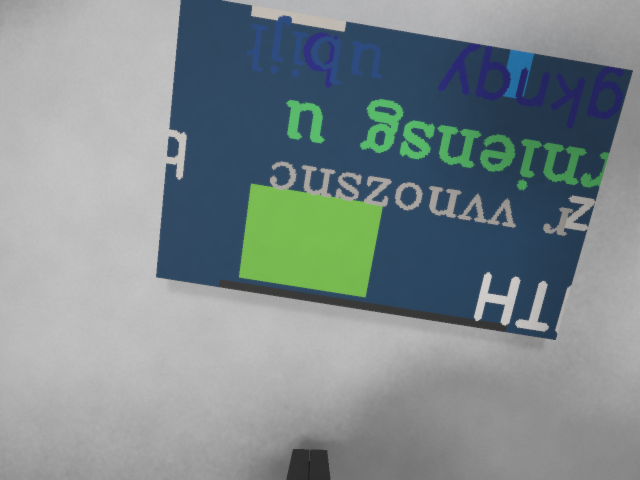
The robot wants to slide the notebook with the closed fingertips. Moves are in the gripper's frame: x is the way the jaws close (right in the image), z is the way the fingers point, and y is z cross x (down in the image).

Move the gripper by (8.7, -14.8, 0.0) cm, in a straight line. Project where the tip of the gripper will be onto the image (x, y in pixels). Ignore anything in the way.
(622, 20)

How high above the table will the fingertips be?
0.5 cm

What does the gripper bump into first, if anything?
The notebook

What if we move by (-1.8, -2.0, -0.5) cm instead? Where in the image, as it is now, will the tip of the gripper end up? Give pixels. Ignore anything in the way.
(257, 421)
